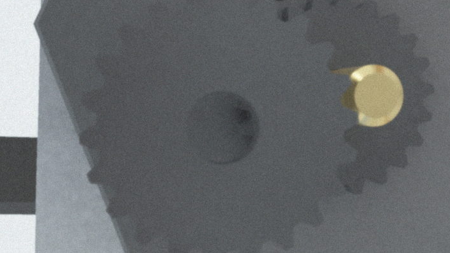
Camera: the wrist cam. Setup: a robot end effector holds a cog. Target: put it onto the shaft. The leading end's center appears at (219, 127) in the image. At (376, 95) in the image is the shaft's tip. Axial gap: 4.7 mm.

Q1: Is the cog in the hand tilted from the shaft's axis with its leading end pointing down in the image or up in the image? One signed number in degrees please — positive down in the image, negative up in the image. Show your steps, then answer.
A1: Leading end at (219, 127)
10 mm back along its center line: (224, 127)
If it were straight, that would be at (226, 130)
The difference has a component of 2.8 px up in the image
At about 6.74 px/mm, that's 2.8 / 6.74 = 0.4 mm
Its back end leans asin(0.4 / 10) = 2° that way, so its leading end points down in the image
Answer: 2
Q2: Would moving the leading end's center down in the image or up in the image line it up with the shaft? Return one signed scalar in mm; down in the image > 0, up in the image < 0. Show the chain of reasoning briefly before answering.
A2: Leading end at (219, 127), shaft at (376, 95)
Gap along the axis ≈ 4.7 mm
Pushed straight on, it lands at (217, 126)
Its miss has a component of 30.3 px down in the image
Scale that way ≈ 5.83 px/mm
Offset = 30.3 / 5.83 = 5.2 mm
Answer: -5.2
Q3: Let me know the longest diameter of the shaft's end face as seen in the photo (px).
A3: 46 px
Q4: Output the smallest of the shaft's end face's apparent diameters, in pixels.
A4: 43 px
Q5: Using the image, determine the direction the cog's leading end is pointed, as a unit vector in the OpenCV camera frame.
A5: [-0.16, -0.01, 0.99]
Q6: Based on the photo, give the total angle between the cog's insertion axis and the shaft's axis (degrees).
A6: 3°
